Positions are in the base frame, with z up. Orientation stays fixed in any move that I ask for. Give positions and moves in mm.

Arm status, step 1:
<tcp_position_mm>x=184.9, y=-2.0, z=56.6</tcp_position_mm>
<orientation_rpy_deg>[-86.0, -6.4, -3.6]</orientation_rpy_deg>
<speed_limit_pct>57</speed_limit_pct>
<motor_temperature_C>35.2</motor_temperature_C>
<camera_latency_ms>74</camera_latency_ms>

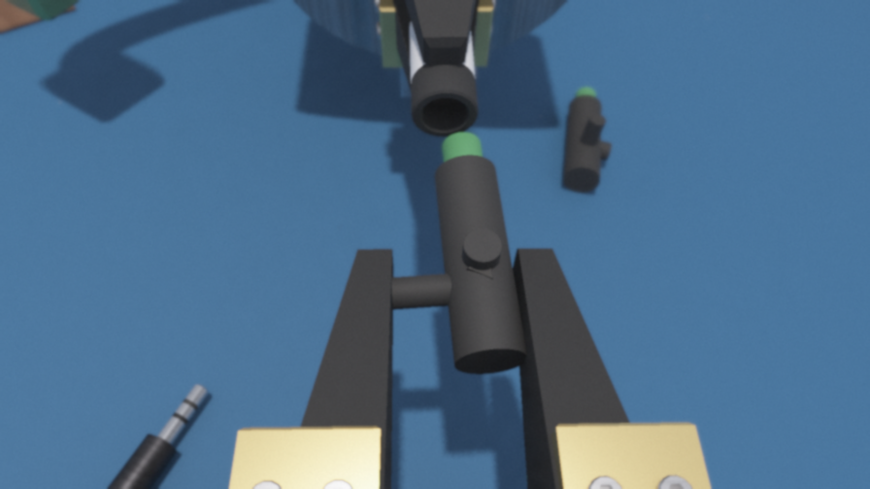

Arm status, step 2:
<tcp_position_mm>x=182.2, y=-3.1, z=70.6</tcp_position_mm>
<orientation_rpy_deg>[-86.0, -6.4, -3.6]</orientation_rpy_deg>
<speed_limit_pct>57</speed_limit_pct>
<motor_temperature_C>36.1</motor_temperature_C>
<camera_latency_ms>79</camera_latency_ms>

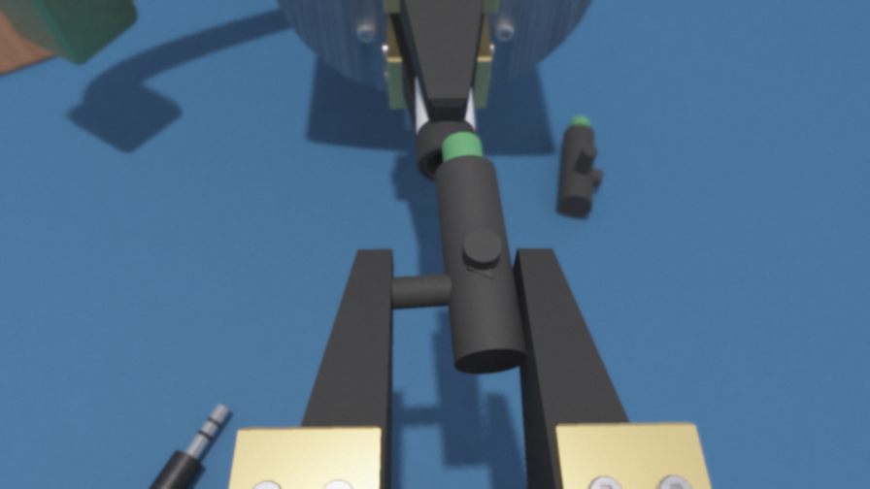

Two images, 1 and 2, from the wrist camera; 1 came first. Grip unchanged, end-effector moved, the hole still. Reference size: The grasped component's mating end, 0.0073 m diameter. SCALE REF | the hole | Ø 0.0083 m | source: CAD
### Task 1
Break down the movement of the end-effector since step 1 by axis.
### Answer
x=-2.7, y=-1.1, z=14.0
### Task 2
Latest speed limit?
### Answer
57%
